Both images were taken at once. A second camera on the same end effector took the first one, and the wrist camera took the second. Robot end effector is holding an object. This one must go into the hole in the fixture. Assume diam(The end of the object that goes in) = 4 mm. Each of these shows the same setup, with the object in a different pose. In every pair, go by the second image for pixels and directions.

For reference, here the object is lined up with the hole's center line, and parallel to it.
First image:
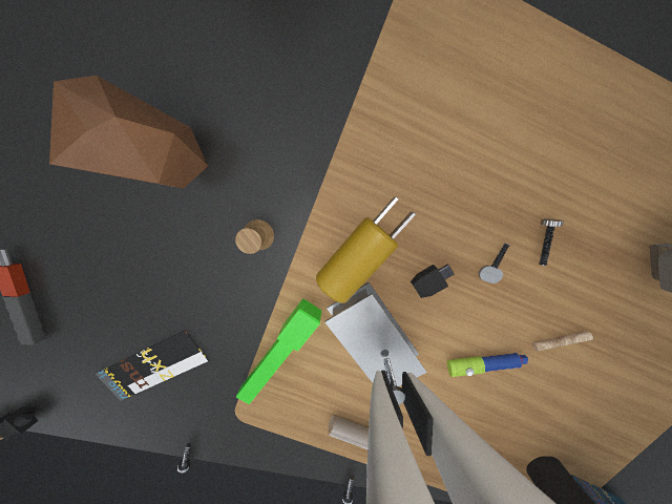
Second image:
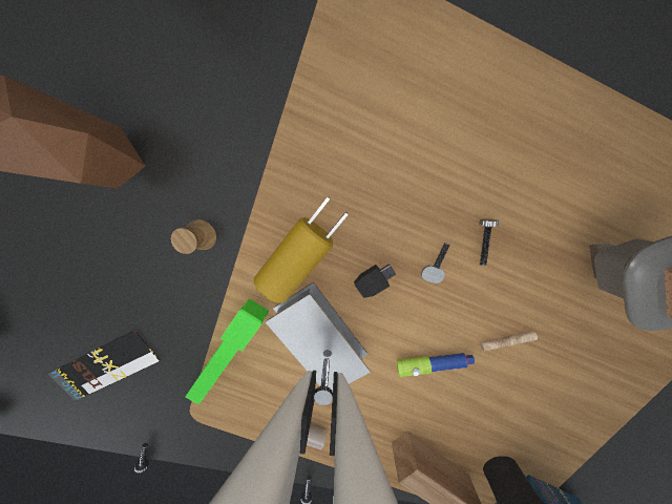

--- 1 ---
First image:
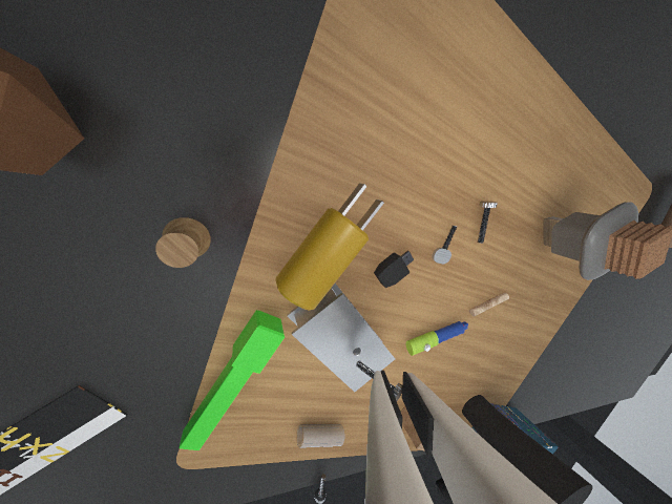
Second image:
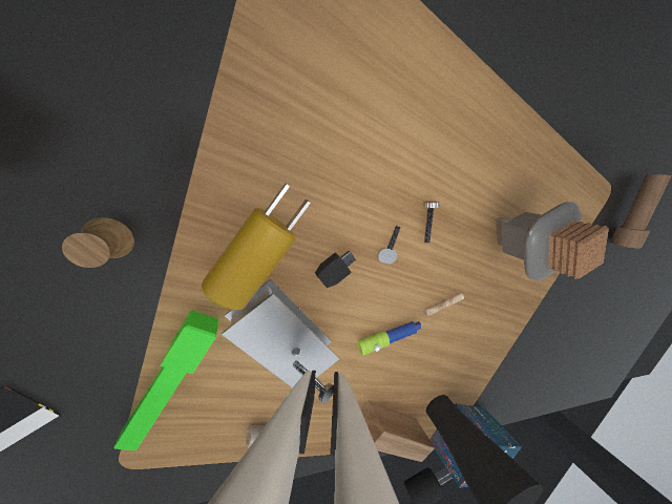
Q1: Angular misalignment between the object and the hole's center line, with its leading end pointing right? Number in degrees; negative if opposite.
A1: -28.2
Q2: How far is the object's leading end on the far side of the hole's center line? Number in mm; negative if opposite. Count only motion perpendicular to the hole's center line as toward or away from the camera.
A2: 2.8
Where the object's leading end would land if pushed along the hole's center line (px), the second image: (293, 356)
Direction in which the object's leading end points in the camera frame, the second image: [-0.74, -0.35, 0.58]

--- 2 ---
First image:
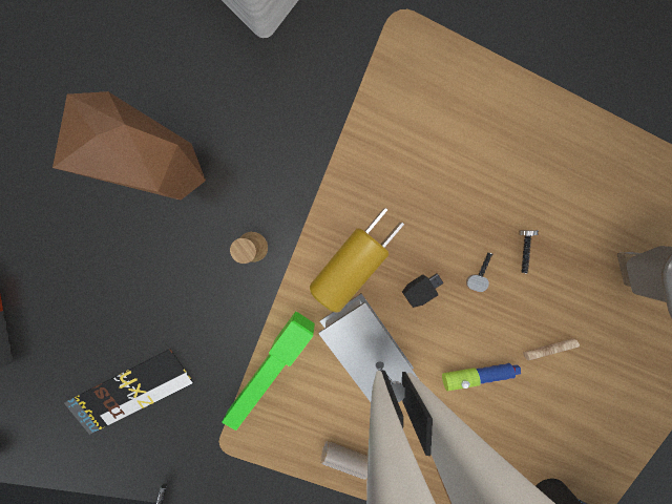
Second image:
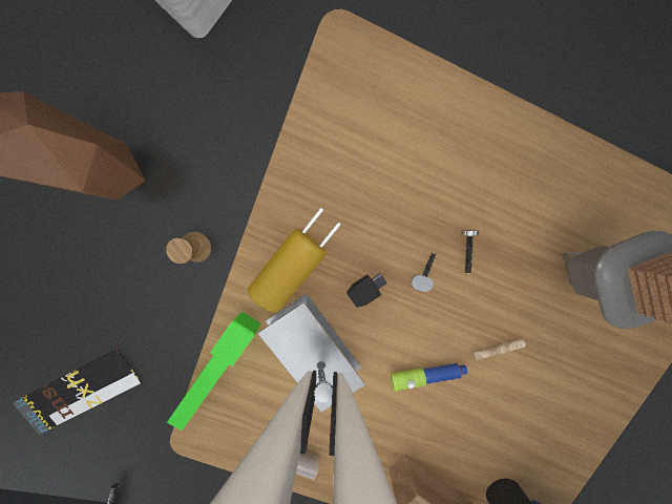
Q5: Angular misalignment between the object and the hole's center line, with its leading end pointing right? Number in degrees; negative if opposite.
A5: -4.4
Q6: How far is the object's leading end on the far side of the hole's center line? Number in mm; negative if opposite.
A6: 2.0
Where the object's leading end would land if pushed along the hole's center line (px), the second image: (321, 368)
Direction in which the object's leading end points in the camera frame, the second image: [-0.11, 0.07, 0.99]

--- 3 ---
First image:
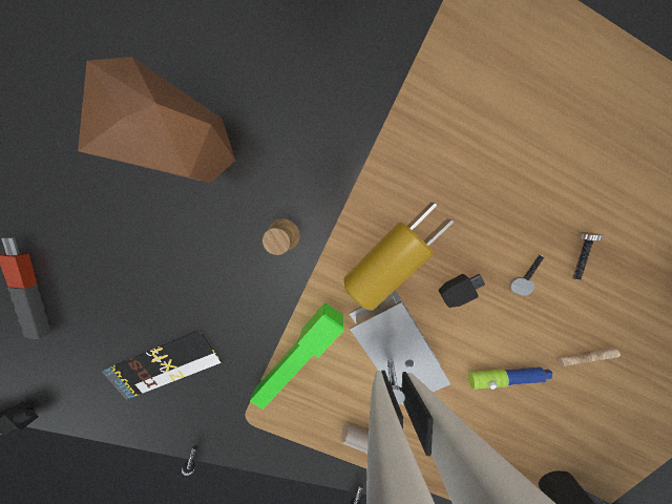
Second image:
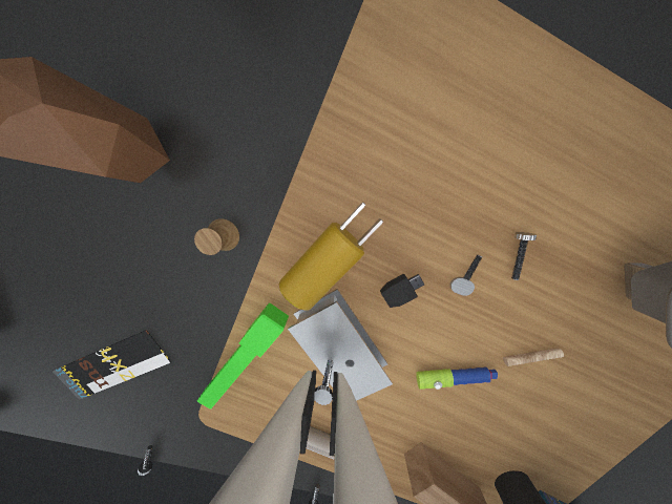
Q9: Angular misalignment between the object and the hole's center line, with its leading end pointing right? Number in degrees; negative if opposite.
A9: 5.2
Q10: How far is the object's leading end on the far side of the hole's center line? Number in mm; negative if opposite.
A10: -1.4
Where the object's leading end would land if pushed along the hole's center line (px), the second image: (330, 361)
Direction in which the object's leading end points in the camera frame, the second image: [0.12, -0.25, 0.96]

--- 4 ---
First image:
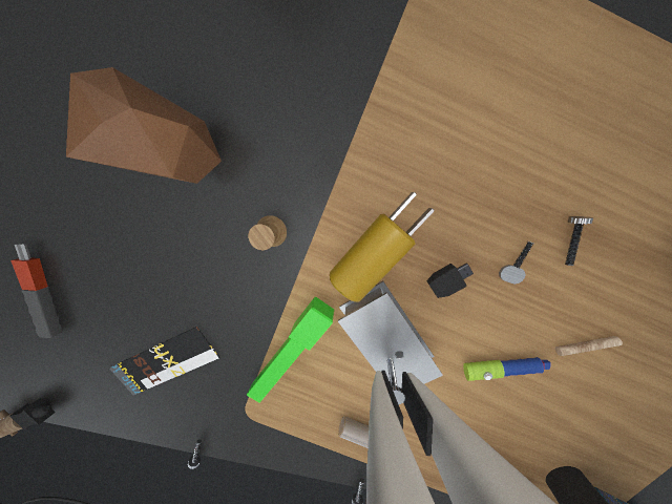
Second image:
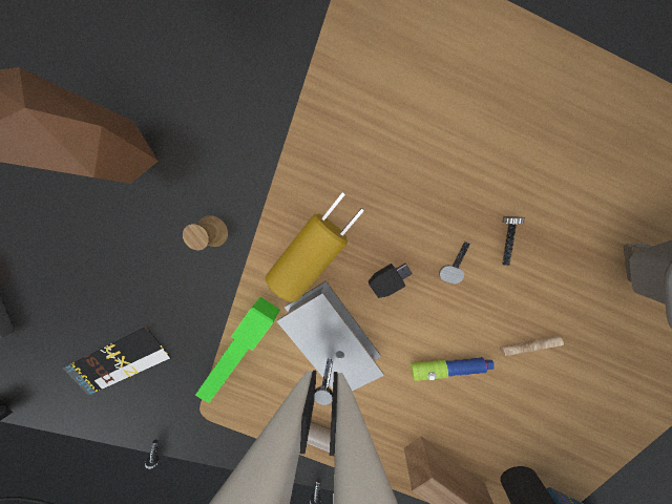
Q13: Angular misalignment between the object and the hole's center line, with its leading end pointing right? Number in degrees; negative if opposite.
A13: 2.6
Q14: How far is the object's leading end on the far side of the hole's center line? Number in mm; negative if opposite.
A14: 3.0
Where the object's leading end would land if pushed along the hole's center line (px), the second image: (330, 358)
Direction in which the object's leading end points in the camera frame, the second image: [0.11, -0.29, 0.95]

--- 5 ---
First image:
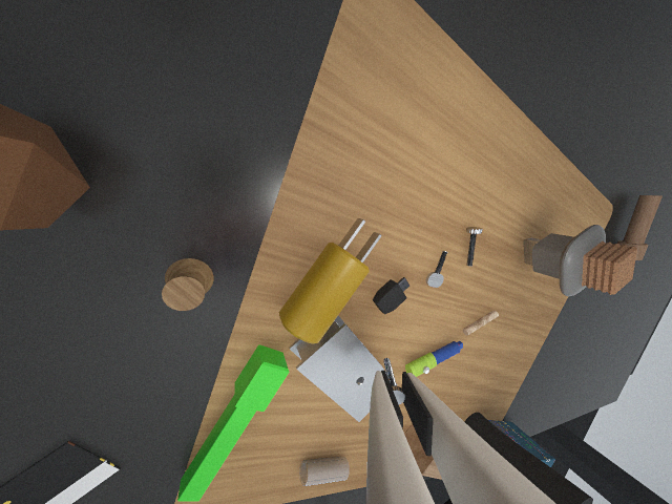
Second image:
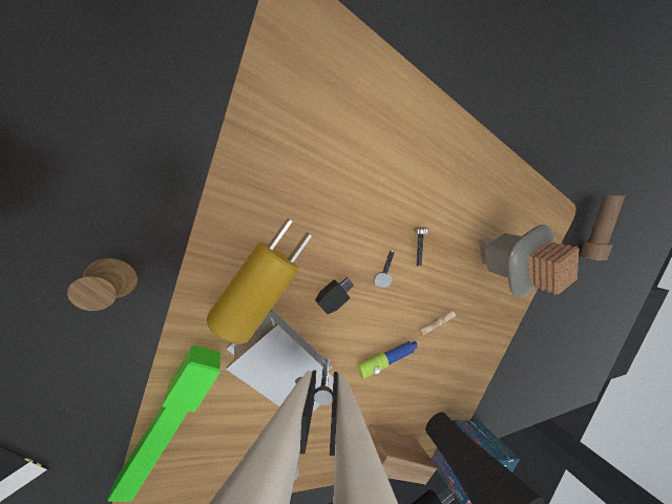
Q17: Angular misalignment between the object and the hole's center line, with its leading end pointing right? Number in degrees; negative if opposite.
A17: 23.0
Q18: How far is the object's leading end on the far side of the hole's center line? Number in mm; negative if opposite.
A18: -4.6
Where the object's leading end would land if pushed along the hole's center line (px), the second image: (326, 359)
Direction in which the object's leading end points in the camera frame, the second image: [0.03, -0.29, 0.96]
